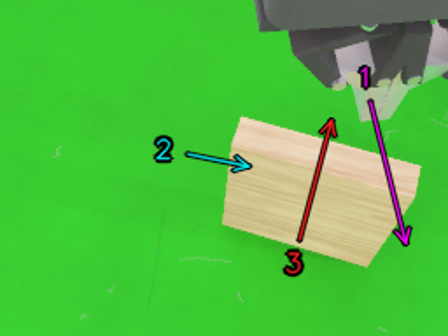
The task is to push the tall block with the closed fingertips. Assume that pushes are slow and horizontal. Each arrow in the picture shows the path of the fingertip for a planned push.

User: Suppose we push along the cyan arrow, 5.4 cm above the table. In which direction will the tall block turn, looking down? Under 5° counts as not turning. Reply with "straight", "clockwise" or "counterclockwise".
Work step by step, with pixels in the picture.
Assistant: The push goes from (187, 154) to (248, 166).
In the picture, it goes mostly right.
The center of mass is at (309, 198). Projected to the push's height, it's at (316, 179).
The push's line passes through the center of mass.
Pushing right, through the center of mass, slides it with almost no turn.
Answer: straight
